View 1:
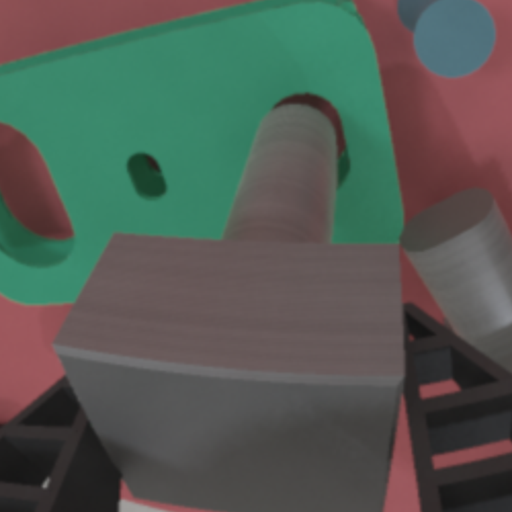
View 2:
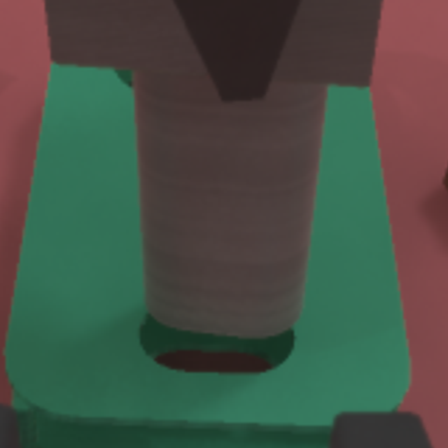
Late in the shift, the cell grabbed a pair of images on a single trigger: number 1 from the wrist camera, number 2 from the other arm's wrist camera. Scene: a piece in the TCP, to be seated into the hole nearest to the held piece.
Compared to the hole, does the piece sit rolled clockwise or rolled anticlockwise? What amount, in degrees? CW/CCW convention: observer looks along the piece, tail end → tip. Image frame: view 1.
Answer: clockwise, 10°

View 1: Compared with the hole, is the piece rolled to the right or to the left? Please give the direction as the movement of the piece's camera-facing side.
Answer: right

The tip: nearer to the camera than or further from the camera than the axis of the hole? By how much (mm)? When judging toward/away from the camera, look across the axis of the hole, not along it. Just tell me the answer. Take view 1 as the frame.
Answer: nearer, 0.1 mm

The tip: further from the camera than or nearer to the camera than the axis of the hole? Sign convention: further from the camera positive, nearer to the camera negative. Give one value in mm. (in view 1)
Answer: -0.1

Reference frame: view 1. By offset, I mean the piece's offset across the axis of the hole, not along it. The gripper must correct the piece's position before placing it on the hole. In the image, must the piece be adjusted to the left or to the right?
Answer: To the right

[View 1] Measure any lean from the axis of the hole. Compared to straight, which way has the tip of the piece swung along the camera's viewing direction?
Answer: Toward the camera

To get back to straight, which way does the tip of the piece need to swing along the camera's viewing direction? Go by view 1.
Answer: Away from the camera

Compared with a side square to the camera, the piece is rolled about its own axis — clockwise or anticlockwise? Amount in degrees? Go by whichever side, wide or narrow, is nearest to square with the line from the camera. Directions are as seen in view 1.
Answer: anticlockwise, 12°

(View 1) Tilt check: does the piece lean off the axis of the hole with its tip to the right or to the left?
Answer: right

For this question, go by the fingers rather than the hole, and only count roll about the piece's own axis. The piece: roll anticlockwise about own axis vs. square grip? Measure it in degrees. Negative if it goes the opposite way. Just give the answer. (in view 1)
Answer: -10
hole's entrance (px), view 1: (308, 147)
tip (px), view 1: (297, 159)
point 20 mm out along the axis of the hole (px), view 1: (308, 178)
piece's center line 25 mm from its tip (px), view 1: (288, 207)
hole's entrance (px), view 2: (216, 334)
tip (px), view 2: (223, 299)
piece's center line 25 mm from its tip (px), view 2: (225, 212)
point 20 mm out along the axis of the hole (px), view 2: (222, 275)
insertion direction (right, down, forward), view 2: [-0.01, 0.56, 0.83]
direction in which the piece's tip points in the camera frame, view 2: [0.04, 0.65, 0.76]
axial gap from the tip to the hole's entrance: 8.7 mm
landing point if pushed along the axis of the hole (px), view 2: (220, 324)
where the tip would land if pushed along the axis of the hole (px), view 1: (298, 147)
